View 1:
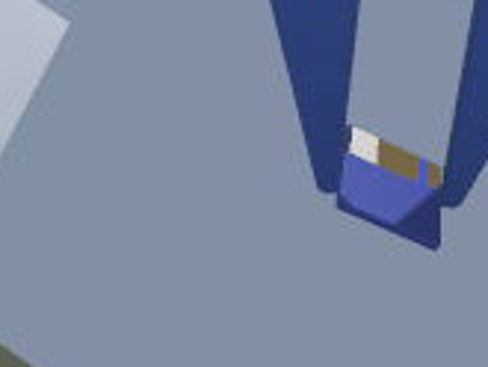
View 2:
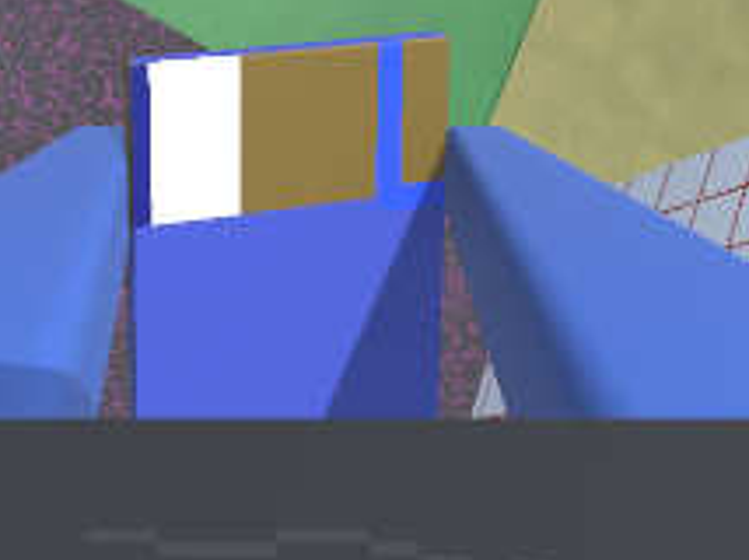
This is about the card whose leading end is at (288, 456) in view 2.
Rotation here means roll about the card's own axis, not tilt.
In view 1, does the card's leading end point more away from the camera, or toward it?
toward
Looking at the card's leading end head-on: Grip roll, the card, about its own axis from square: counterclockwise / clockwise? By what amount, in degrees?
clockwise, 19.4°
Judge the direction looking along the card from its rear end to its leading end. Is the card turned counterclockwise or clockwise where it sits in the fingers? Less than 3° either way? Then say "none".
counterclockwise
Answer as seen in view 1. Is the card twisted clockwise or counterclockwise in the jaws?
clockwise
